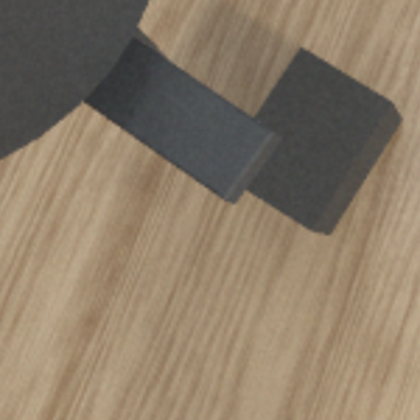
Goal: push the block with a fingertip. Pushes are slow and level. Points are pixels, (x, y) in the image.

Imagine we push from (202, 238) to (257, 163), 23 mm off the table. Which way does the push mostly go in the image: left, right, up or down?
up

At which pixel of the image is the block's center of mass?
(316, 144)

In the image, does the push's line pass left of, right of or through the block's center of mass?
Left of it

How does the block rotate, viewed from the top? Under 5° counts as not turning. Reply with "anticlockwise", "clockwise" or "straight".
clockwise
